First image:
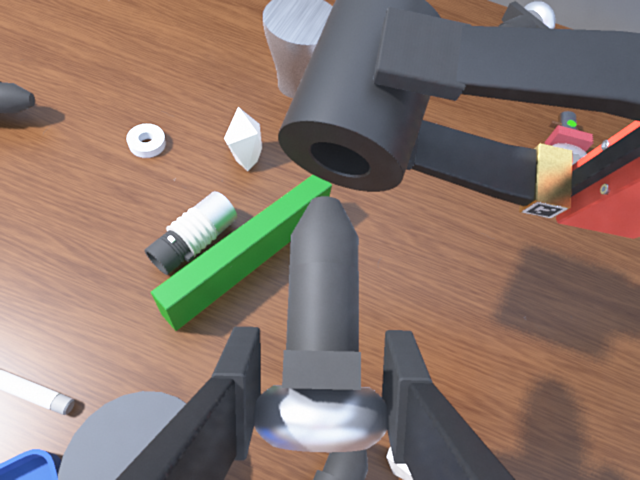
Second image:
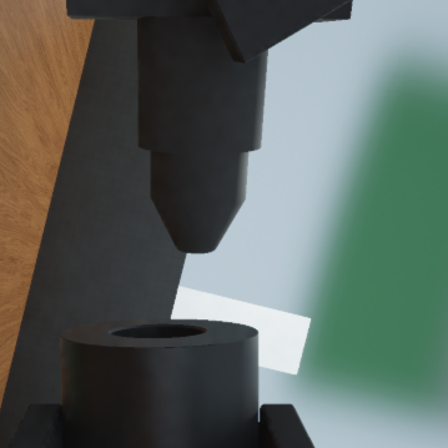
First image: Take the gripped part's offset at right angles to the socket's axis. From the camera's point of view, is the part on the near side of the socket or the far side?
The near side.

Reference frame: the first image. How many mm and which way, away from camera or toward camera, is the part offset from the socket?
10.0 mm toward the camera.

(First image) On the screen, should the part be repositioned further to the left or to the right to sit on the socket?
It should be repositioned further to the left.

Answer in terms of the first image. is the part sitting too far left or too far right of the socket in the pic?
too far right

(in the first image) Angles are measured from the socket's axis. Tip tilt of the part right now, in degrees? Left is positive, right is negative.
+18°
